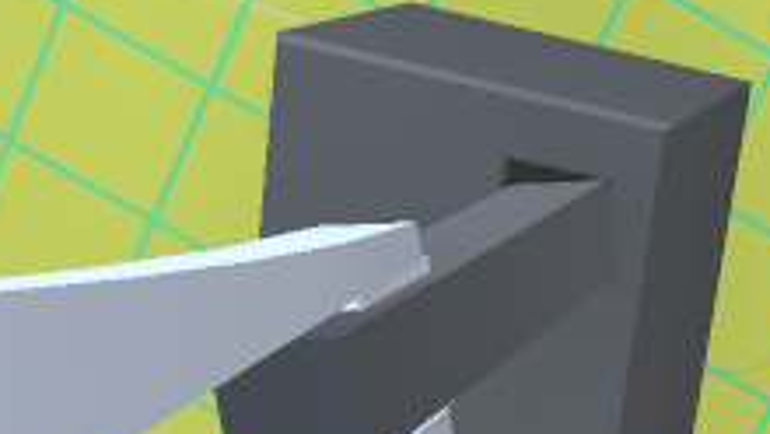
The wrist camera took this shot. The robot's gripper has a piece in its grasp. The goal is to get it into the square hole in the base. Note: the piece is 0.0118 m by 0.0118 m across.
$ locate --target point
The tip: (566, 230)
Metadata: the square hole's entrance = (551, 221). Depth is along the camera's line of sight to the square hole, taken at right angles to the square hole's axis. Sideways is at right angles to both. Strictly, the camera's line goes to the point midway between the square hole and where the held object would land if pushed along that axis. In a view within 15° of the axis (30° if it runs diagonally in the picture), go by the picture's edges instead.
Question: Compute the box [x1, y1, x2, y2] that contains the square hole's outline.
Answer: [496, 161, 608, 280]
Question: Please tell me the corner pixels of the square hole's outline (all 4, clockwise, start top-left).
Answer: (508, 161), (608, 184), (594, 280), (496, 257)
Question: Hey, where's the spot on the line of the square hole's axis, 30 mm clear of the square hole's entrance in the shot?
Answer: (454, 280)
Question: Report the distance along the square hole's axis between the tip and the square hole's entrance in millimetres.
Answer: 2.1 mm
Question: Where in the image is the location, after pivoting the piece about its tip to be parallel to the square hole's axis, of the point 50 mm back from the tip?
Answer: (388, 341)
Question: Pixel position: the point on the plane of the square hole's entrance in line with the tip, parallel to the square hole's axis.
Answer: (571, 226)
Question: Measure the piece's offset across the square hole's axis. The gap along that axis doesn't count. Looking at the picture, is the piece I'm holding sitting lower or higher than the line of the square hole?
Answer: lower
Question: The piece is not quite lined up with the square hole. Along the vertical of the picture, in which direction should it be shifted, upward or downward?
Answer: Upward
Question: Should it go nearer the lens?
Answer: No
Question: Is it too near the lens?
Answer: Yes
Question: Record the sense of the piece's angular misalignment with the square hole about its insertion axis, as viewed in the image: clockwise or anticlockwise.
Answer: anticlockwise
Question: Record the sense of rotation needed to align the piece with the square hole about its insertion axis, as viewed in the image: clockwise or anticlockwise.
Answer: clockwise
